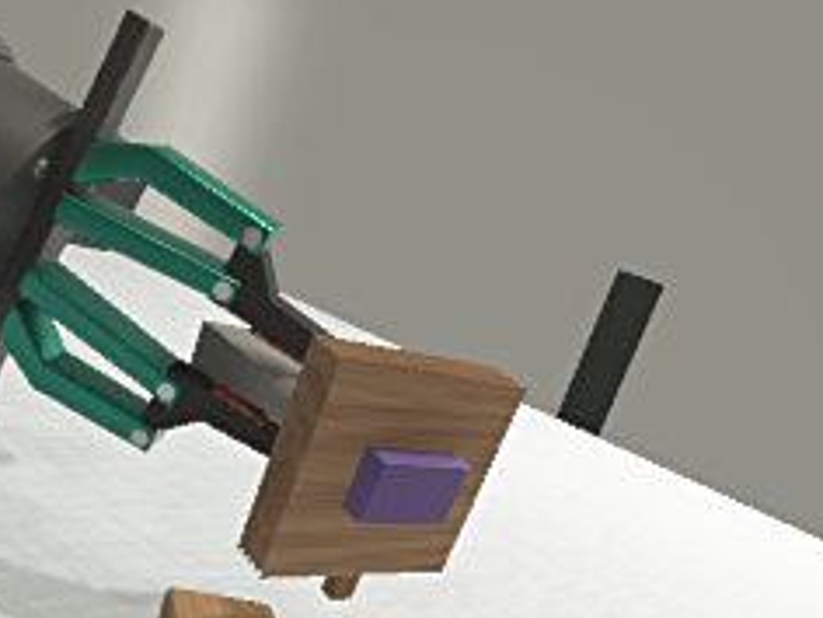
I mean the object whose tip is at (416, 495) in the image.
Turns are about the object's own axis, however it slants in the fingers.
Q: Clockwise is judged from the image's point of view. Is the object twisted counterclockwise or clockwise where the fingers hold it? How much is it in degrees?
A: 10 deg counterclockwise

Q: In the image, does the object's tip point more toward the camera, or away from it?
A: Toward

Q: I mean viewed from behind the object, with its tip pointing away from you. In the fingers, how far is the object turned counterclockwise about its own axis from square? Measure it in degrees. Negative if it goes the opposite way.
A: -10

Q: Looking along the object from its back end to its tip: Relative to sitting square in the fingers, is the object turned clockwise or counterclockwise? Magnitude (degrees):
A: 10 deg clockwise

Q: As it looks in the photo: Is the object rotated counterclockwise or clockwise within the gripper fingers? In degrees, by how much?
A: 10 deg counterclockwise
